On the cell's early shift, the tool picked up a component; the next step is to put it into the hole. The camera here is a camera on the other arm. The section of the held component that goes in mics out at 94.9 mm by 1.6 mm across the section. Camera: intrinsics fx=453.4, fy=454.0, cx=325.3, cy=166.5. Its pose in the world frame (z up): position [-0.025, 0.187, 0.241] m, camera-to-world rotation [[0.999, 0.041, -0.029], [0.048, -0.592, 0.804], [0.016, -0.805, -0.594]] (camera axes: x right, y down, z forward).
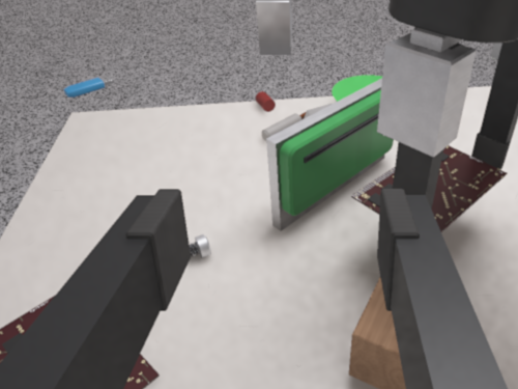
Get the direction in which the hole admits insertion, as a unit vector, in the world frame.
[-0.77, 0.64, 0.00]
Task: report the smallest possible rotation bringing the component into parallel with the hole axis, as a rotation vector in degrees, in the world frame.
[0, 0, 3]
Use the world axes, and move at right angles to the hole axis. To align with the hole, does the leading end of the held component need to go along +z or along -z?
+z
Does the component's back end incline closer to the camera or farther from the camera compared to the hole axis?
Closer
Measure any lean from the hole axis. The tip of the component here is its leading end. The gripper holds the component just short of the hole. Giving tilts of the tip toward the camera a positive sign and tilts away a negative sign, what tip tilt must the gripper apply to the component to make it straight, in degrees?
+2°
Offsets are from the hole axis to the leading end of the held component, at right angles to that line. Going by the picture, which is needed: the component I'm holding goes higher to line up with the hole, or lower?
higher
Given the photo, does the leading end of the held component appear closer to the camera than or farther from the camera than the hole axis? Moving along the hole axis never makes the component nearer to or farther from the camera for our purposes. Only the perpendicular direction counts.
Farther
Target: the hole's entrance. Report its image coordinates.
(351, 133)
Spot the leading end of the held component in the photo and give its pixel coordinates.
(397, 165)
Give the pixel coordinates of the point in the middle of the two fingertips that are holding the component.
(451, 198)
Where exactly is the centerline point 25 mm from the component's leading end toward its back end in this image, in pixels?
(426, 181)
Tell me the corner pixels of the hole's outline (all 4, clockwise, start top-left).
(308, 157), (387, 110), (387, 112), (308, 160)
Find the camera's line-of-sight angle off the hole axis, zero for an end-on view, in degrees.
59
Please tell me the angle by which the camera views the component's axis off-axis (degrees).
63
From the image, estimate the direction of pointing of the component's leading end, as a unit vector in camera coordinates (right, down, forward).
[-0.71, -0.43, 0.56]
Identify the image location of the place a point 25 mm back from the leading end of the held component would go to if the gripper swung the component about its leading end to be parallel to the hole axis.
(427, 181)
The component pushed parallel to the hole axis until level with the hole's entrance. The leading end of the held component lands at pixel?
(350, 142)
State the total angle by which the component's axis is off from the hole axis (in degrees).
3
